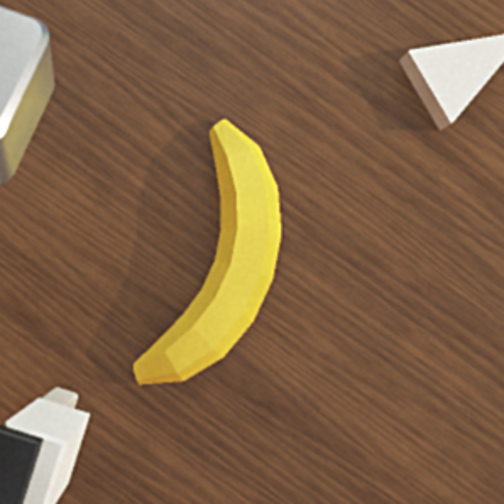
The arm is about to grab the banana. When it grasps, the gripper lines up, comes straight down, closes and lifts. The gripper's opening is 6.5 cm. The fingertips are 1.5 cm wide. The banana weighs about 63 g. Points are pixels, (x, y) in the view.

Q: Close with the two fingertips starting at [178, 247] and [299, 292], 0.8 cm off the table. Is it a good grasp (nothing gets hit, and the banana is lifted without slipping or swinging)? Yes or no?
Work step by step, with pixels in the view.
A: Way in: clear.
The fingers overlap it by 1.8 cm from their tips.
Width at the pads: 3.0 cm
Once gripped, the pads press on it about 5° from head-on.
Weight: about 63 g
Center of mass: [227, 264], 0.8 cm horizontally from the middle of where it's gripped
The pads can hold that.
Answer: Yes
